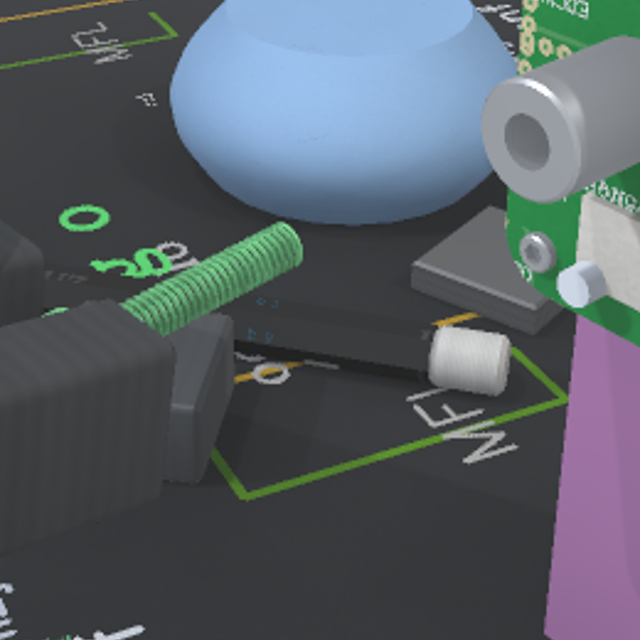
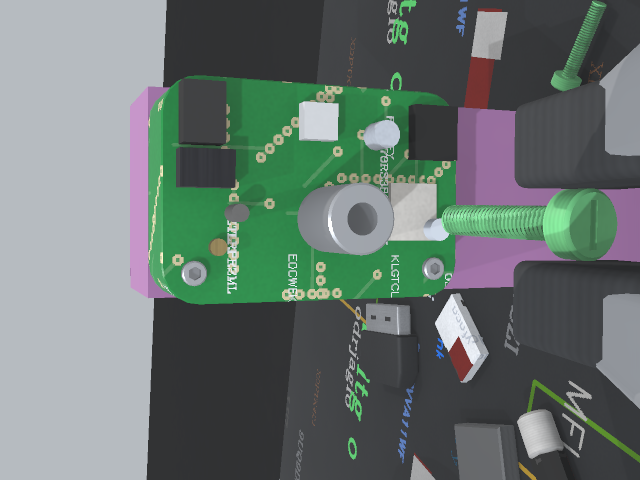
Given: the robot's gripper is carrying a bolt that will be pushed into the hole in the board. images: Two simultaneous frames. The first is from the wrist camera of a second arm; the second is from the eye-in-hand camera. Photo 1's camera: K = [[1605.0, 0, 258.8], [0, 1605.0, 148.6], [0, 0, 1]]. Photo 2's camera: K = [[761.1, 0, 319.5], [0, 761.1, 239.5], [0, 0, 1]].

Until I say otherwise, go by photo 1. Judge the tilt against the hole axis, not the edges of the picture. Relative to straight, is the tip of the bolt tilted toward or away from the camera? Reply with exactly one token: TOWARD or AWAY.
TOWARD
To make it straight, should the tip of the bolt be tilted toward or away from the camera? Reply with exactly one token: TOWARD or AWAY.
AWAY
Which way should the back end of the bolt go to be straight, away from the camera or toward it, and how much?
Toward the camera, 5 degrees.
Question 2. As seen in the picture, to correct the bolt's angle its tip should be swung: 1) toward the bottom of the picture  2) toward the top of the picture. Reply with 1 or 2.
1
